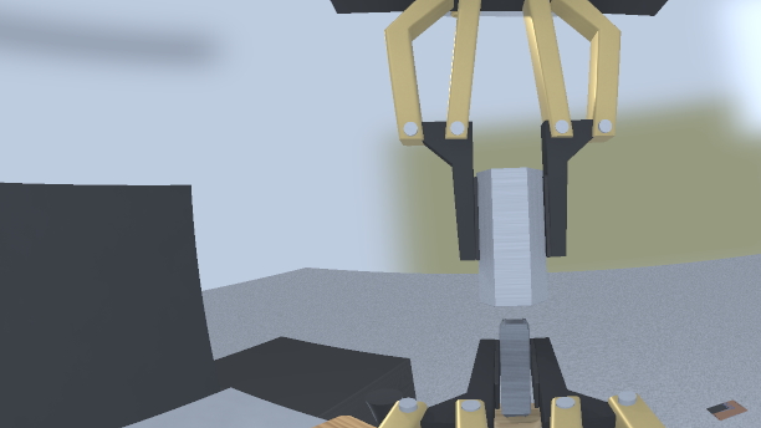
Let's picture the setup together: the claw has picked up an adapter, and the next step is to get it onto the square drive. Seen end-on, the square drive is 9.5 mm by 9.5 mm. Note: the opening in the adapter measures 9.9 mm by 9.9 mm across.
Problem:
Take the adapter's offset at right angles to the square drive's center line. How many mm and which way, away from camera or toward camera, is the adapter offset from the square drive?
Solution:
4.7 mm away from the camera.

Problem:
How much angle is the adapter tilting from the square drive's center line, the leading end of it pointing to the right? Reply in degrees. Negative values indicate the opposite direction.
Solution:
1

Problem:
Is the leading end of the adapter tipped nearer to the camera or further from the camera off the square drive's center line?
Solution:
nearer

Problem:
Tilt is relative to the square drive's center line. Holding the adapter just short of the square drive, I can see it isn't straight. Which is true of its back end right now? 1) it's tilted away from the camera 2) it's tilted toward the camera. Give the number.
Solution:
1

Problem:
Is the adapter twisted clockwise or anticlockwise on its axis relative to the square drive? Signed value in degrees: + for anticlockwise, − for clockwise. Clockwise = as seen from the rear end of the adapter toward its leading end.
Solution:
-1

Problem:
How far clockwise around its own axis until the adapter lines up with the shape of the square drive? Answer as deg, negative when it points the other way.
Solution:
-1
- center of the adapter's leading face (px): x=513, y=302
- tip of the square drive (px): x=514, y=321
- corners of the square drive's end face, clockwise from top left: x=502, y=318, x=525, y=317, x=526, y=324, x=501, y=325
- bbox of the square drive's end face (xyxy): [501, 317, 526, 325]
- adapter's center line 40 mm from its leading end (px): x=509, y=182
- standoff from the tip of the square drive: 5.4 mm
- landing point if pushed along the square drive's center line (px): x=514, y=317
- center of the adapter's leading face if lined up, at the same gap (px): x=513, y=305
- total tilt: 6°
